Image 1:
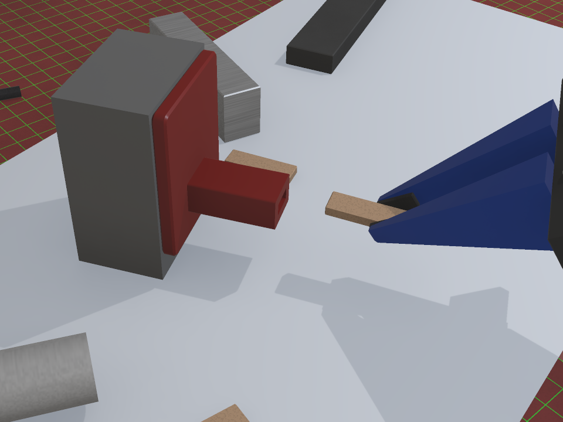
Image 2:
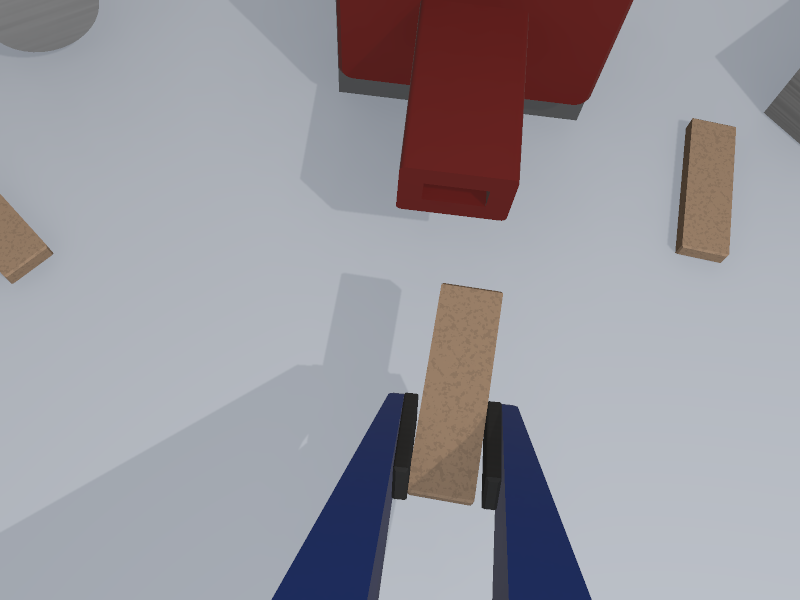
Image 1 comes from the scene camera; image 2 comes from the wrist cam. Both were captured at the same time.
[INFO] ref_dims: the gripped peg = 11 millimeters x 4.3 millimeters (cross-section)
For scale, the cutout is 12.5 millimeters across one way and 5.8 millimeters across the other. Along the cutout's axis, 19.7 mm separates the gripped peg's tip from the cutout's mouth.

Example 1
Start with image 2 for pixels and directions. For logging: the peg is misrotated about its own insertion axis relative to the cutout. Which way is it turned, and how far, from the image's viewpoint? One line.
counterclockwise 4 degrees

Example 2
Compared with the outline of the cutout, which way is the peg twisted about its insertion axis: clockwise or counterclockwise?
It's twisted counterclockwise.

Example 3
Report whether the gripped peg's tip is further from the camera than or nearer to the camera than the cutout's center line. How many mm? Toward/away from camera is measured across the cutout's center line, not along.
0.6 mm nearer

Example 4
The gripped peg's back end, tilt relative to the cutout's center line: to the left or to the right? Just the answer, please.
left
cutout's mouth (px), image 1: (282, 201)
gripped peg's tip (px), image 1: (328, 202)
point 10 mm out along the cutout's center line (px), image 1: (304, 206)
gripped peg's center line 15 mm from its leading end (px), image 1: (362, 211)
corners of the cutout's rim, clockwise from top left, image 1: (286, 187), (285, 198), (277, 215), (278, 204)
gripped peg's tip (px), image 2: (471, 290)
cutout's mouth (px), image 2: (455, 195)
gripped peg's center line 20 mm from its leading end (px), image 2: (455, 398)
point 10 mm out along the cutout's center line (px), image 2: (450, 242)
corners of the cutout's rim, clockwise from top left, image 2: (423, 183), (490, 191), (485, 206), (421, 199)
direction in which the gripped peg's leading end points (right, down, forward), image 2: [0.17, -0.92, 0.35]
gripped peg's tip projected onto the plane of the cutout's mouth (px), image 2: (479, 195)
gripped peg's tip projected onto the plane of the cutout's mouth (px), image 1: (285, 193)

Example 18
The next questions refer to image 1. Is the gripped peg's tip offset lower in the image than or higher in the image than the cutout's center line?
higher

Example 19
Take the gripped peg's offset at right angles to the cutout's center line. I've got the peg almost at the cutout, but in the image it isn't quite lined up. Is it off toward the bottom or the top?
top
